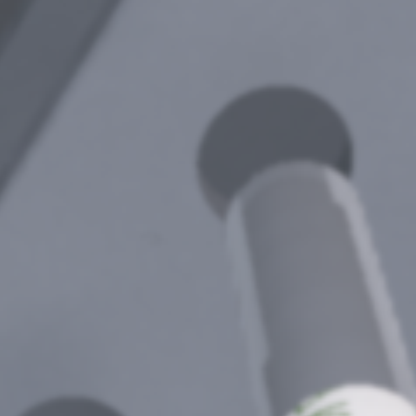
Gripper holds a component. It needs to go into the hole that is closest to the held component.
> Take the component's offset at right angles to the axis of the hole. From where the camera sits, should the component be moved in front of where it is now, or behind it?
behind

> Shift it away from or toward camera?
Away

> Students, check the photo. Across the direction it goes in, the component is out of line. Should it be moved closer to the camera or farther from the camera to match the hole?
Farther
